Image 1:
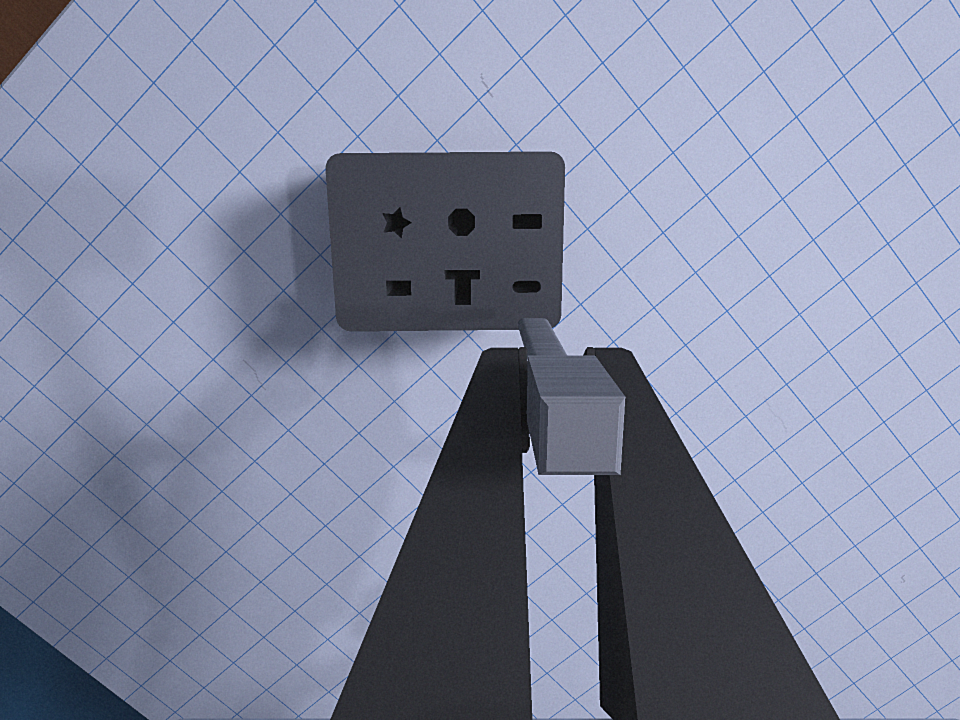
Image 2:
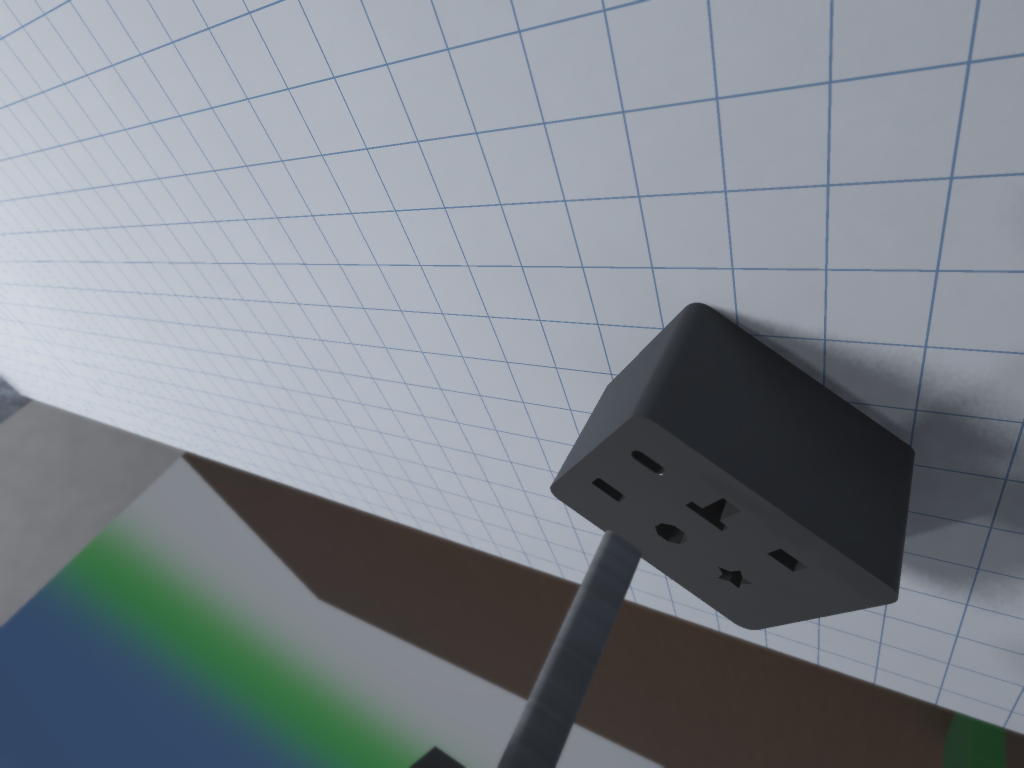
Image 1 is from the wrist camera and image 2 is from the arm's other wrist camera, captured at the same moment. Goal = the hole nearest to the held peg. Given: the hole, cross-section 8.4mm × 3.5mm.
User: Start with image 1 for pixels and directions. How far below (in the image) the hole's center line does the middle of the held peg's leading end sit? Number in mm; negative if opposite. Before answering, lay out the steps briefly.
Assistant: Tip at (533, 324), hole at (526, 286)
Gap along the axis ≈ 23.7 mm
Pushed straight in, it lands at (525, 308)
Its miss has a component of 21.1 px toward the bottom of the picture
Scale that way ≈ 3.33 px/mm
Offset = 21.1 / 3.33 = 6.3 mm
Answer: +6.3
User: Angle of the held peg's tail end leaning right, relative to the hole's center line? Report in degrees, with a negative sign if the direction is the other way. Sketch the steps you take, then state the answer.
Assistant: Tip at (533, 324)
50 mm back along its center line: (556, 377)
If it were straight, that would be at (558, 380)
The difference has a component of 2.5 px left
At about 5.45 px/mm, that's 2.5 / 5.45 = 0.5 mm
Its tail end leans asin(0.5 / 50) = 1° that way, so its tip points right
Answer: -1
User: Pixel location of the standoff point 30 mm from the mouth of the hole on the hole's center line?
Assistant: (536, 304)
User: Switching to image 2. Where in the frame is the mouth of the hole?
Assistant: (648, 462)
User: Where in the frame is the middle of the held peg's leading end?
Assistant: (623, 543)
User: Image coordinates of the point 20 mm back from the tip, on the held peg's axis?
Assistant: (582, 638)
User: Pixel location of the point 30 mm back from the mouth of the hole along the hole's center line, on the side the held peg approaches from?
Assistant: (595, 577)
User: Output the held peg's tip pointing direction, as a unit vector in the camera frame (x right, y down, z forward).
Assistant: [0.47, -0.68, 0.57]
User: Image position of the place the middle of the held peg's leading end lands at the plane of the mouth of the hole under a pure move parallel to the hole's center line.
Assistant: (663, 452)
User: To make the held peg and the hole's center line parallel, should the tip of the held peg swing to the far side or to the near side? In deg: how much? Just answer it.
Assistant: Far side, 1°
